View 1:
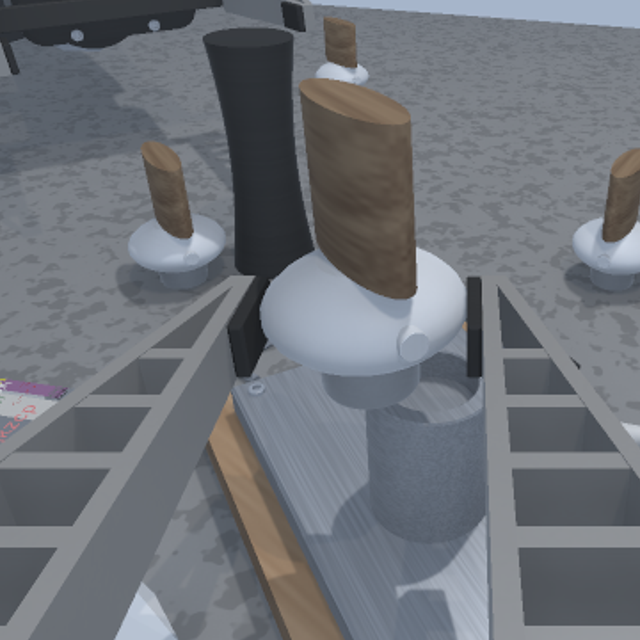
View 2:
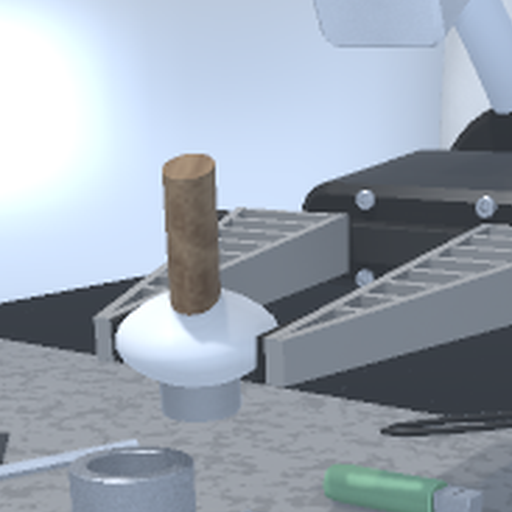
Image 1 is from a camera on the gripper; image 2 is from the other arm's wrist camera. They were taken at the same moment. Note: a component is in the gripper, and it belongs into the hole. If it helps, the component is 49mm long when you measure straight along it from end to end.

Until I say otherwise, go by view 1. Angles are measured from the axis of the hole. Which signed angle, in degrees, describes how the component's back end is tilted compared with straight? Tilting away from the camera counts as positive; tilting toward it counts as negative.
+3.8°
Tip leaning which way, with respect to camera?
Toward the camera.
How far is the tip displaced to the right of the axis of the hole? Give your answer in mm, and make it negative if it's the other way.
-11.0
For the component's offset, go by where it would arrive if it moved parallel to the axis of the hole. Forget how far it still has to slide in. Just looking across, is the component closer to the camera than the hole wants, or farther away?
closer
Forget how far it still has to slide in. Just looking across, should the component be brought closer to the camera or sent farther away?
farther away
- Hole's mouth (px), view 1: (431, 378)
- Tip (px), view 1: (372, 381)
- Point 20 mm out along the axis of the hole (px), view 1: (431, 292)
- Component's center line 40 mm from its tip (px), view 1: (355, 160)
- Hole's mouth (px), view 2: (130, 462)
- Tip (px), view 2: (201, 410)
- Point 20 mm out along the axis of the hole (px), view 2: (124, 367)
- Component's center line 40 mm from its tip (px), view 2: (191, 214)
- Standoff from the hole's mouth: 9.3 mm
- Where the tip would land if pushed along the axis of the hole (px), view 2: (203, 453)
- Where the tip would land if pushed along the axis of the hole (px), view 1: (373, 421)
